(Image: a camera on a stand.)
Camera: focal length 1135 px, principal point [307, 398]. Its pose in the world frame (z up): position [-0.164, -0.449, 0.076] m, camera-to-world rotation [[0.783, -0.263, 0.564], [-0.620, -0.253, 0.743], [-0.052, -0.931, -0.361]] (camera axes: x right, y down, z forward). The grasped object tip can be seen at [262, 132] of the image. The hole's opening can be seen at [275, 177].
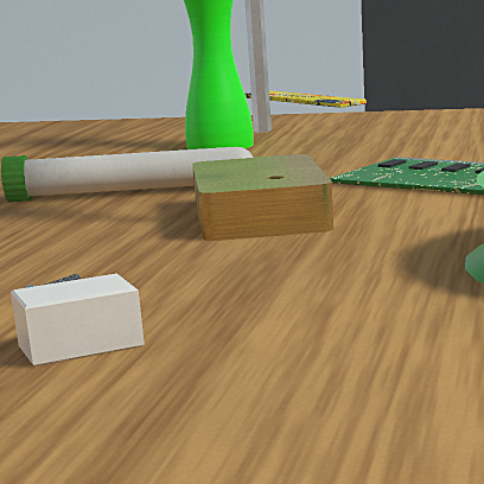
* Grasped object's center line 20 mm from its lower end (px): [258, 66]
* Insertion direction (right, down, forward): [0.05, 0.93, 0.36]
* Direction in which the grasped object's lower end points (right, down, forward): [0.05, 0.93, 0.36]
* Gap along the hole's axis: 14 mm
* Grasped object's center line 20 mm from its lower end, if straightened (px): [258, 66]
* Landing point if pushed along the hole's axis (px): [265, 177]

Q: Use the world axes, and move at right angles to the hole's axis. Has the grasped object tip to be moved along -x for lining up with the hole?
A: No

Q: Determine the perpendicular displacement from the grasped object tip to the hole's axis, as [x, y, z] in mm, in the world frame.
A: [1.8, -2.8, 0.0]

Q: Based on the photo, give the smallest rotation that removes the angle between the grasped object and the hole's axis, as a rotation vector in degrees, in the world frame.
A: [0, 0, 0]

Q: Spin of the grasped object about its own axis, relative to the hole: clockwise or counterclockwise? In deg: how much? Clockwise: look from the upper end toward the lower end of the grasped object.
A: Unclear from this view: probably between 18° clockwise and 13° counterclockwise. I'd look again from closer, or from another side.

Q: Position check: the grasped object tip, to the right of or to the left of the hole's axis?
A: Left

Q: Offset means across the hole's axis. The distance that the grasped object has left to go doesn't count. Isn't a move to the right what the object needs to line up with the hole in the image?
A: Yes
